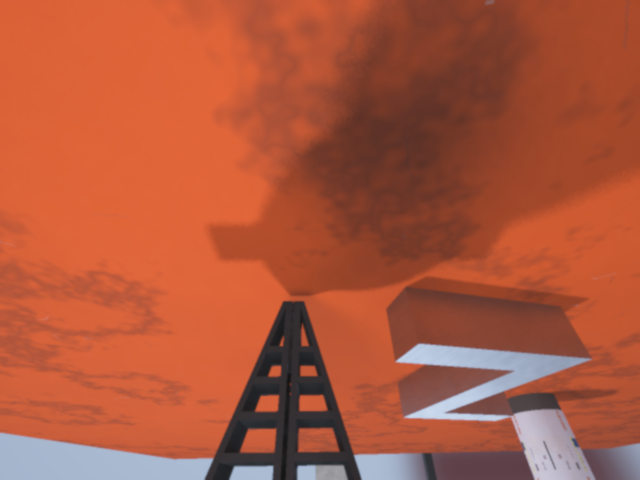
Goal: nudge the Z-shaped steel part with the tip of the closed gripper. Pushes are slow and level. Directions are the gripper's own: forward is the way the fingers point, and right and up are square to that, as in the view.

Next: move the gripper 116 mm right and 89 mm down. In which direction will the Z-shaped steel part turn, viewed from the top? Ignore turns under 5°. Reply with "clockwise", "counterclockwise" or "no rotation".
no rotation

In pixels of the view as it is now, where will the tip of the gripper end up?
(468, 368)
